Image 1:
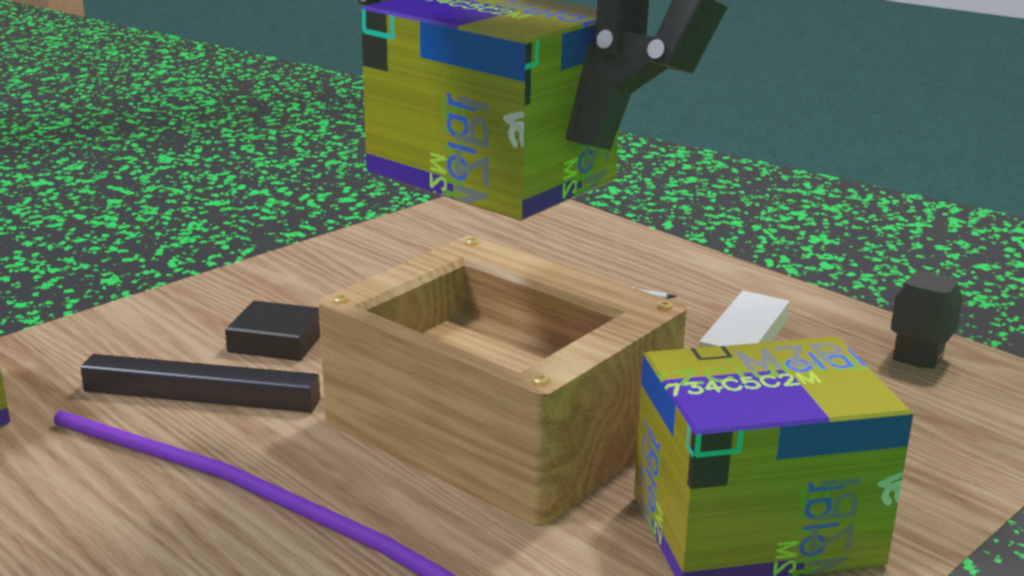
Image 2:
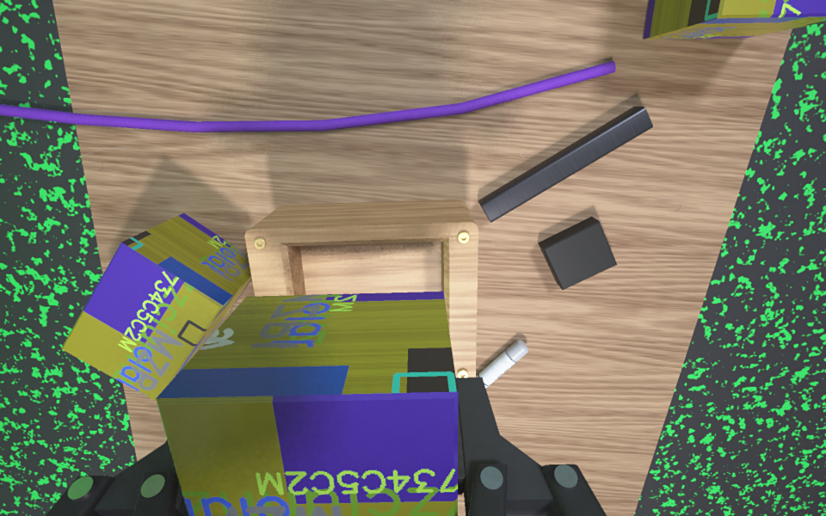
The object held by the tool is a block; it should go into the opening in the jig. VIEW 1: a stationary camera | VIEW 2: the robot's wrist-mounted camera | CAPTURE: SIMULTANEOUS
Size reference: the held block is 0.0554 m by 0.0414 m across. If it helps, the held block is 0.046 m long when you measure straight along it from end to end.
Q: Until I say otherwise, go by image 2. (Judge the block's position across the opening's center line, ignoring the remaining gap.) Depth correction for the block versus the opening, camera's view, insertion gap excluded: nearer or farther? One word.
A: farther

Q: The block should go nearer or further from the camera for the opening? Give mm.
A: Further, 1 mm.
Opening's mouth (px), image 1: [489, 308]
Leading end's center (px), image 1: [490, 177]
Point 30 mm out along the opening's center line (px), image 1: [489, 212]
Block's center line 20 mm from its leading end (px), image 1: [491, 107]
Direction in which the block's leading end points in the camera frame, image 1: [-0.02, 0.91, 0.42]
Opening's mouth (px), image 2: [368, 300]
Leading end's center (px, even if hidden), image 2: [351, 356]
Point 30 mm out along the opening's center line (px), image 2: [359, 340]
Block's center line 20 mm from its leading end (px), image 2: [339, 399]
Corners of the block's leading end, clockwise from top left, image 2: [250, 297], [440, 292], [442, 409], [270, 413]
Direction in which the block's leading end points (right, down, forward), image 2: [0.01, -0.33, 0.94]
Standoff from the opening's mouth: 41 mm
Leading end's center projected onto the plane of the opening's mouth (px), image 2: [365, 298]
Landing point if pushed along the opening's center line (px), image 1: [489, 311]
